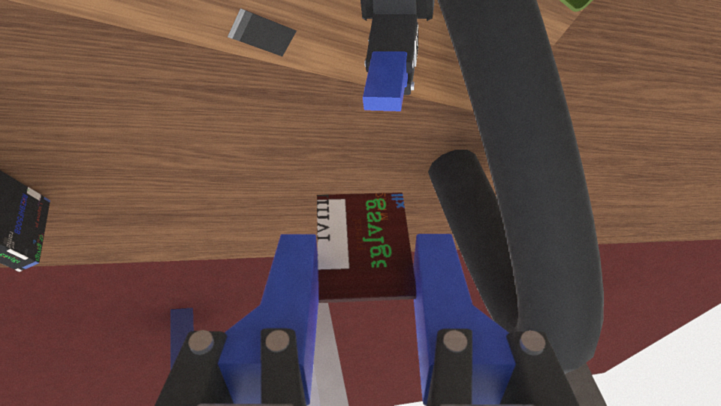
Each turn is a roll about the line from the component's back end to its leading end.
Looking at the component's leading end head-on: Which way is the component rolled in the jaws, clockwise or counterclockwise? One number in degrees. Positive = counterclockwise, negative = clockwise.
3
